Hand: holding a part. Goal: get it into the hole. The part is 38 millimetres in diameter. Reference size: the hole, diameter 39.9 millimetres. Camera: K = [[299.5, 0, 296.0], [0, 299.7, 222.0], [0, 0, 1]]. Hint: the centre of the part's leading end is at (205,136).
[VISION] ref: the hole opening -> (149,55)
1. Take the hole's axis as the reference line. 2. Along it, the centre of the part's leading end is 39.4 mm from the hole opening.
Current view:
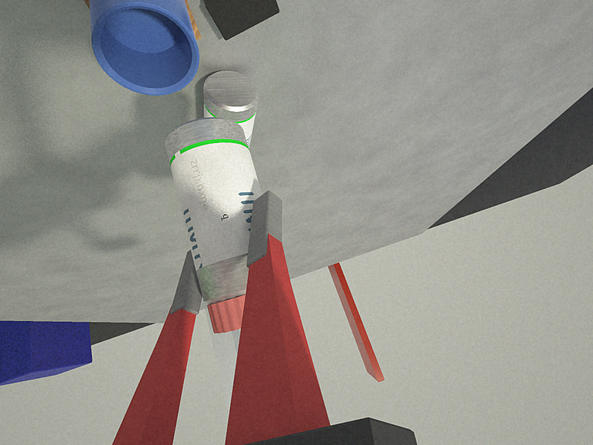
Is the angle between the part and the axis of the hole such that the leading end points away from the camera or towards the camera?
towards

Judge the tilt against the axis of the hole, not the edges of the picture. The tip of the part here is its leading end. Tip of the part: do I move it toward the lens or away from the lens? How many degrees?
Away from the lens, 16°

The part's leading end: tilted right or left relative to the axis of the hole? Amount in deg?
2° left

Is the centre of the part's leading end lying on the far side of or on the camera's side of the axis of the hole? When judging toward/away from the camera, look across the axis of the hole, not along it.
far side

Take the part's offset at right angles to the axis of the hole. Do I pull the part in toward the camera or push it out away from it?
Pull it in toward the camera, 16 mm.

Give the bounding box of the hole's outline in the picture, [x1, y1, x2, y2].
[100, 11, 192, 90]

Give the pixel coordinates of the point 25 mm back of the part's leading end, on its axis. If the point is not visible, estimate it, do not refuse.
(217,183)

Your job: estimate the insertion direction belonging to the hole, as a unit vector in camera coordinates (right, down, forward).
[-0.31, -0.86, 0.41]

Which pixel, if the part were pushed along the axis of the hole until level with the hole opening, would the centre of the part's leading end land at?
(191,82)

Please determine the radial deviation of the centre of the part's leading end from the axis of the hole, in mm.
24
